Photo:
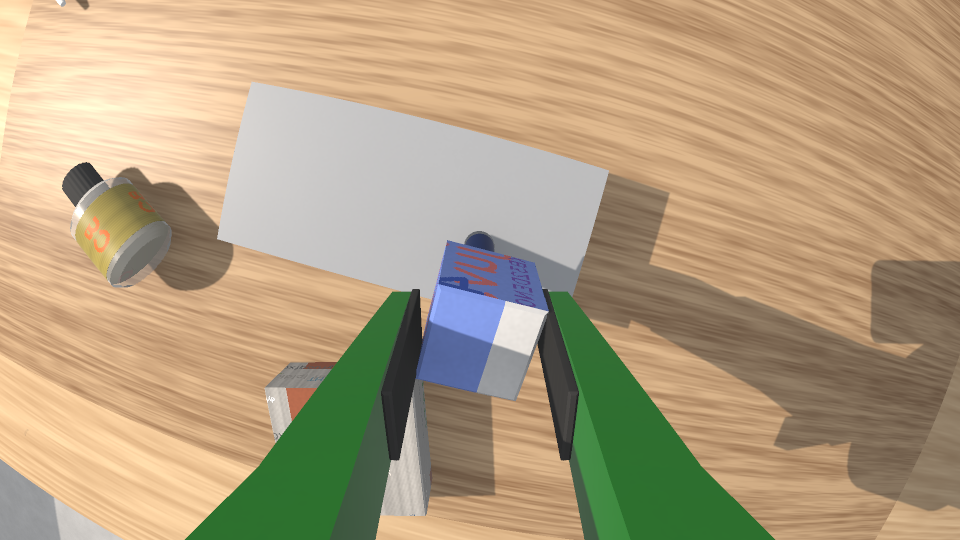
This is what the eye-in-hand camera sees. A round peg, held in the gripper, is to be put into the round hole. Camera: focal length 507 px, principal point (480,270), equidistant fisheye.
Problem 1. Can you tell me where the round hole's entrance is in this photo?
(479,246)

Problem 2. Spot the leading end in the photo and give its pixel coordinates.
(479,246)

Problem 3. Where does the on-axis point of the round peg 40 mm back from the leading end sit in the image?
(479,337)

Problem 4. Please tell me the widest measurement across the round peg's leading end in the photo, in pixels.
22 px

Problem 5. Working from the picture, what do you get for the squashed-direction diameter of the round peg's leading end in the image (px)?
21 px

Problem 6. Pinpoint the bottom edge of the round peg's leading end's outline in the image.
(479,256)

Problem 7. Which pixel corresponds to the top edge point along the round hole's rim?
(479,230)

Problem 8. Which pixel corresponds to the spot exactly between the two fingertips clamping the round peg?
(479,317)

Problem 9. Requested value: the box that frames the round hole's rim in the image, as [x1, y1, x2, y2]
[464, 231, 494, 260]

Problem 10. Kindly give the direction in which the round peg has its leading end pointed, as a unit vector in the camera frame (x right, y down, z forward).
[0.00, -0.36, 0.93]

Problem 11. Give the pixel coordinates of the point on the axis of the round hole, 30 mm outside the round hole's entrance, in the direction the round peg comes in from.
(478,270)

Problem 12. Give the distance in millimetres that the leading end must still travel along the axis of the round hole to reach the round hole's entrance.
Can't tell exactly when looking along the axis: roughly 0 to 8 mm. A look from the side would help.

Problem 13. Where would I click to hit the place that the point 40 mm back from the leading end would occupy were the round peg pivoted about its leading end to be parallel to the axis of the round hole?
(479,283)

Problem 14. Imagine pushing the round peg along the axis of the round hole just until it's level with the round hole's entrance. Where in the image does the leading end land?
(479,246)

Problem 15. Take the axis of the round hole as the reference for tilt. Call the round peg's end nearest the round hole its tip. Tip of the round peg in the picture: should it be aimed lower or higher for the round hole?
lower

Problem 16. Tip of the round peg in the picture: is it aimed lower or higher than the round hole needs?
higher

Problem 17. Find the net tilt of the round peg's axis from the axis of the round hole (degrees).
11 degrees
